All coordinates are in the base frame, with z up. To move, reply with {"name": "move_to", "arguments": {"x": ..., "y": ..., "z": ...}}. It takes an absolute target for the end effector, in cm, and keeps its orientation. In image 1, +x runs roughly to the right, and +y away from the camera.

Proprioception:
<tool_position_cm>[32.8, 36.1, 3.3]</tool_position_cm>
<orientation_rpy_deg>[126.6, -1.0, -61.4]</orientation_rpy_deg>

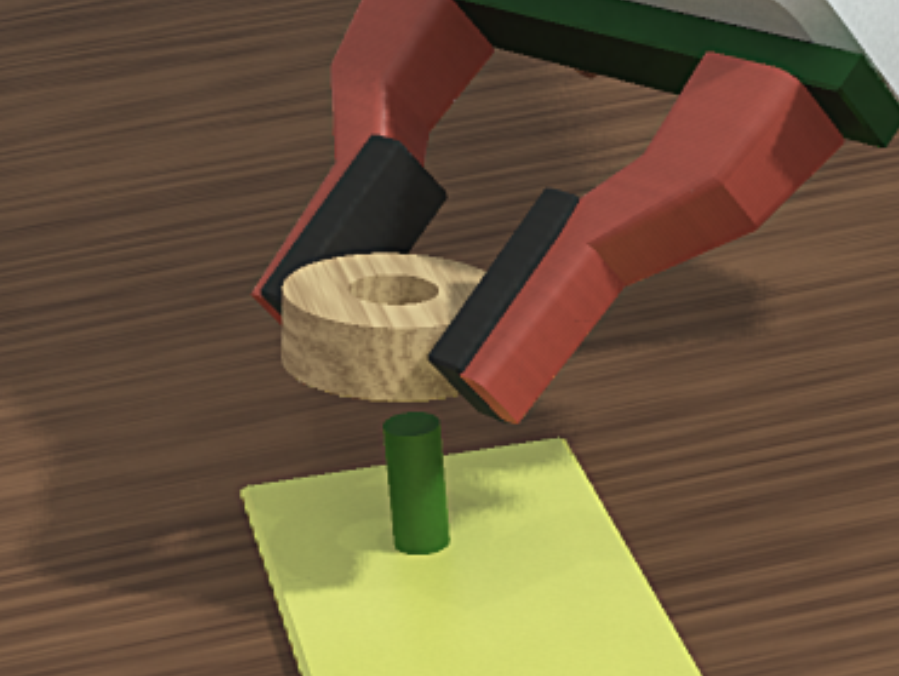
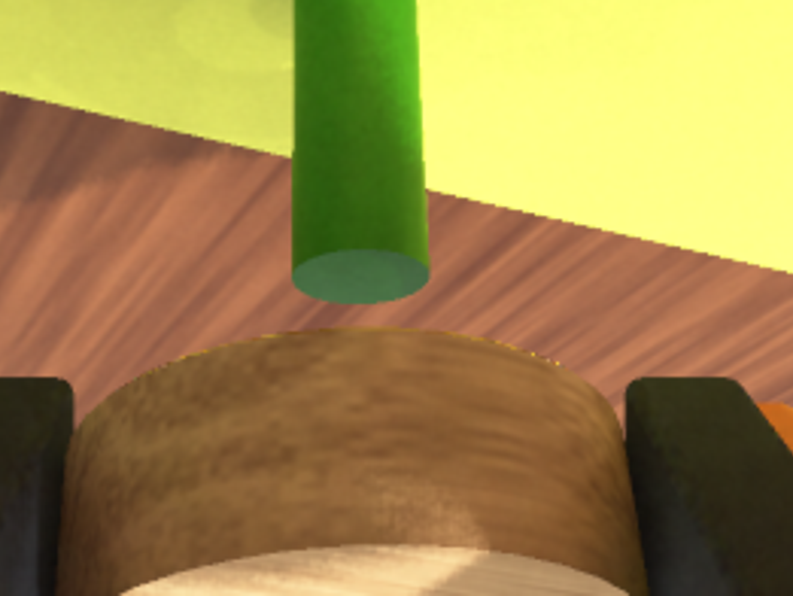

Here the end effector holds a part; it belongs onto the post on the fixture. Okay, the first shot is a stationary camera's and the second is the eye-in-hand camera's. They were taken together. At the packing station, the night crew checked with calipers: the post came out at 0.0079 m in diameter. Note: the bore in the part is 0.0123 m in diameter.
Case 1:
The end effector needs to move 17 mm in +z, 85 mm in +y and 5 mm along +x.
{"name": "move_to", "arguments": {"x": 33.3, "y": 44.6, "z": 5.0}}
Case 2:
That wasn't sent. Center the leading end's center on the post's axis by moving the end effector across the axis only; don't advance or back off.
{"name": "move_to", "arguments": {"x": 33.0, "y": 36.1, "z": 3.3}}
